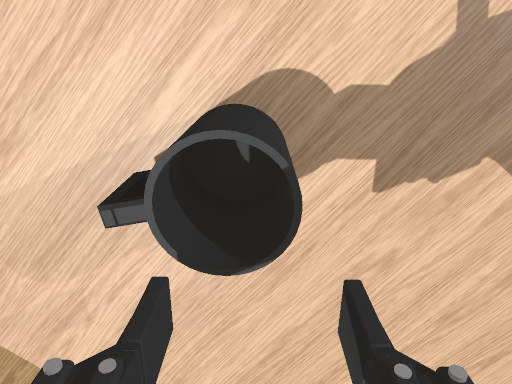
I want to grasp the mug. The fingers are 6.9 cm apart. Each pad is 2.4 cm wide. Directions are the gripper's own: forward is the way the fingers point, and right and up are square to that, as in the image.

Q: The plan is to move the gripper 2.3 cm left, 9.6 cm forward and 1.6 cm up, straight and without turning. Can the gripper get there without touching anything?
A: No.
